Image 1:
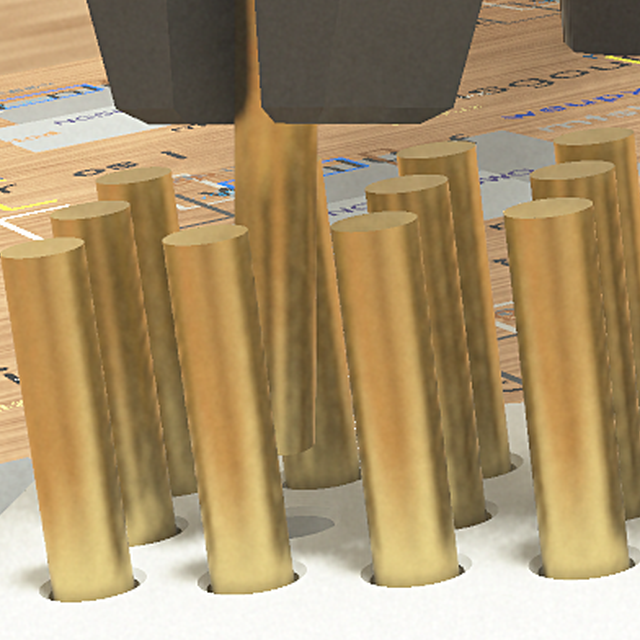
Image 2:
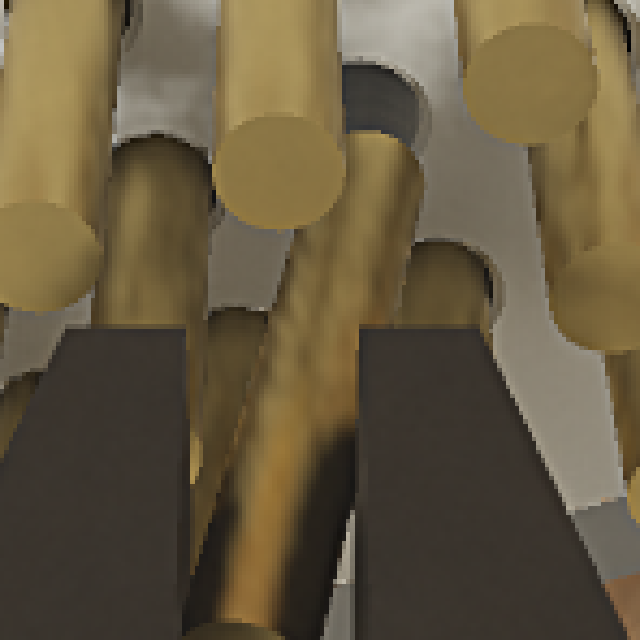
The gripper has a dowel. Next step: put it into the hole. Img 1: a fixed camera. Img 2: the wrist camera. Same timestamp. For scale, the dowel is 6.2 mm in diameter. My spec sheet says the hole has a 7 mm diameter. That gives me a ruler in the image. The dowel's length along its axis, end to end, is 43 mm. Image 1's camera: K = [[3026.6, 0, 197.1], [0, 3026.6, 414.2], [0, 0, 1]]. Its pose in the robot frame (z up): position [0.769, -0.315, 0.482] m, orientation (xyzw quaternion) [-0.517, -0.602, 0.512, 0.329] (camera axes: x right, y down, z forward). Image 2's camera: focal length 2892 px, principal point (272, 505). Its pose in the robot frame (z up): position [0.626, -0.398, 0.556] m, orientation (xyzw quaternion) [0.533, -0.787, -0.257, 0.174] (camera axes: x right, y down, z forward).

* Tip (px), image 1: (274, 441)
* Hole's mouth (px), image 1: (289, 522)
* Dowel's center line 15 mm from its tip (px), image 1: (275, 255)
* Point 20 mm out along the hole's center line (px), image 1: (255, 273)
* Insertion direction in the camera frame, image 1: [0.13, 0.96, 0.26]
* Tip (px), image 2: (368, 181)
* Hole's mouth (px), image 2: (359, 122)
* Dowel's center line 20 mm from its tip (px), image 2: (315, 384)
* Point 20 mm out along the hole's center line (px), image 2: (368, 313)
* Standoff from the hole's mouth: 6.6 mm
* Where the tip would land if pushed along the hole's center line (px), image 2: (365, 122)
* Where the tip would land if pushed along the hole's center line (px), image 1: (285, 522)
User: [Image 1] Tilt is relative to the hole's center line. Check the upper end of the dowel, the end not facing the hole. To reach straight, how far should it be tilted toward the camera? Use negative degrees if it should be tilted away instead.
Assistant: -5.3°
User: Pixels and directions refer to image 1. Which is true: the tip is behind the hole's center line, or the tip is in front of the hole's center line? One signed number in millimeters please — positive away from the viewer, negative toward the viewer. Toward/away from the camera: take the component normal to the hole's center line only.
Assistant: 0.2
